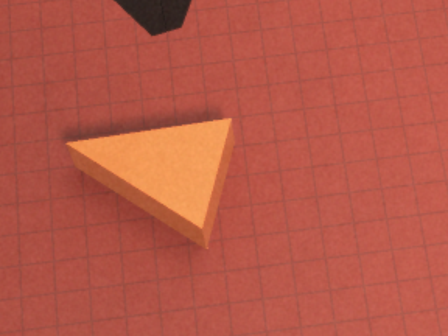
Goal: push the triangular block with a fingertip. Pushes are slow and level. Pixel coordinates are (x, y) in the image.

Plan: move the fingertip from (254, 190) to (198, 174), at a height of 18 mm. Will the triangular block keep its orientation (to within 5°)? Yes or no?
Yes

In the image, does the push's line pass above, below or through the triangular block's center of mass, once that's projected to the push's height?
Through it

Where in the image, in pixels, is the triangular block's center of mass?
(169, 174)

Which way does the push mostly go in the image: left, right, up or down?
left
